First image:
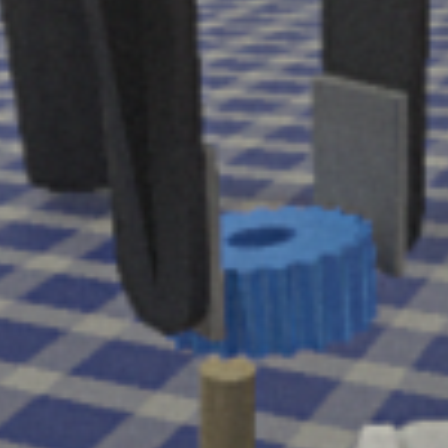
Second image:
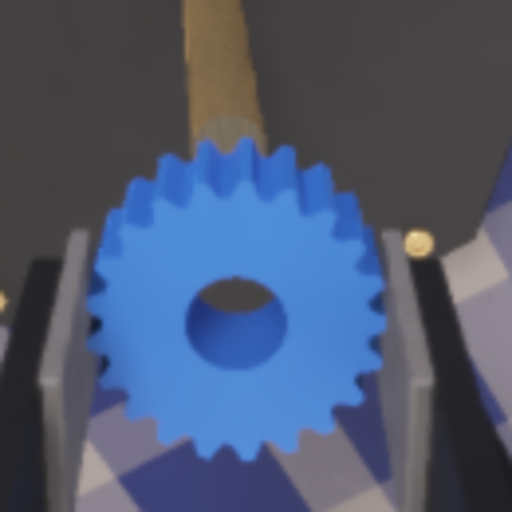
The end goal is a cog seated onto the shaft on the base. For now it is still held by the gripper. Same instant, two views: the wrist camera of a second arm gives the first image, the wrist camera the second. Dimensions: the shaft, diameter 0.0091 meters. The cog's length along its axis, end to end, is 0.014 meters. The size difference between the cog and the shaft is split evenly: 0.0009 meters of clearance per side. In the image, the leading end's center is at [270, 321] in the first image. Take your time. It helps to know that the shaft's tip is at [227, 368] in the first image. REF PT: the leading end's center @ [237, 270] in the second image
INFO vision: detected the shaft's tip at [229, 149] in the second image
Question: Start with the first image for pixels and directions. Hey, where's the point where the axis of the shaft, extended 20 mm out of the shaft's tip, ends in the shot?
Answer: [228, 252]
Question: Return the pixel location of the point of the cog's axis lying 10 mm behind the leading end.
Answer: [263, 259]
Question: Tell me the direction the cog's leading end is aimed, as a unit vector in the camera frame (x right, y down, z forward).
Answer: [0.15, 0.94, 0.32]
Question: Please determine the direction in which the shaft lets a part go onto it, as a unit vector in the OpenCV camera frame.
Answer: [0.04, 0.93, 0.37]
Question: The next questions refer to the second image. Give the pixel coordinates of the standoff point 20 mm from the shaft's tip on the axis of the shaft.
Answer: [238, 229]
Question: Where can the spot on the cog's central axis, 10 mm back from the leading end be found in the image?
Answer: [236, 308]
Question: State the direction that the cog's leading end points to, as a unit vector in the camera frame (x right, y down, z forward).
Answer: [0.01, -0.23, 0.97]
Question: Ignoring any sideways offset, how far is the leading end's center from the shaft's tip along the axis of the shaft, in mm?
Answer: 11.6 mm
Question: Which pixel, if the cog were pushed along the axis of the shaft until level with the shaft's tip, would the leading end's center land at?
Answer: [232, 222]
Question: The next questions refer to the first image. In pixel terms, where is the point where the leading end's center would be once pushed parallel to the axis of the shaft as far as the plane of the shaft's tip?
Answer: [268, 389]
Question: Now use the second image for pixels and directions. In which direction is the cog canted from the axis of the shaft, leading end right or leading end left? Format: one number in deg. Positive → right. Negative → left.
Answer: 3
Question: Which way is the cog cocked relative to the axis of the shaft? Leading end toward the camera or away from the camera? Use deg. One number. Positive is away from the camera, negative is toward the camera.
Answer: 6
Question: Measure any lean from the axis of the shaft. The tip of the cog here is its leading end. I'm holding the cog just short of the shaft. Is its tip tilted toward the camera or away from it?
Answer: Away from the camera.
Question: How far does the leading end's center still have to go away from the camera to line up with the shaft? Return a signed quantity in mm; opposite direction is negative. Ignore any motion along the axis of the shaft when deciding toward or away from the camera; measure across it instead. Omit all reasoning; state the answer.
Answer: -10.0
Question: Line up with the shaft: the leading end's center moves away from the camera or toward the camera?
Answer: Toward
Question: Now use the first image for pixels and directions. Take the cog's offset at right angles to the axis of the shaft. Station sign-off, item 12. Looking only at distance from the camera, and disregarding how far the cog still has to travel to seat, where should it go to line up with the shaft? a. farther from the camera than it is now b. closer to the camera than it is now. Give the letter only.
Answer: a
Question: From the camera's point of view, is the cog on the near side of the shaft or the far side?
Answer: The near side.
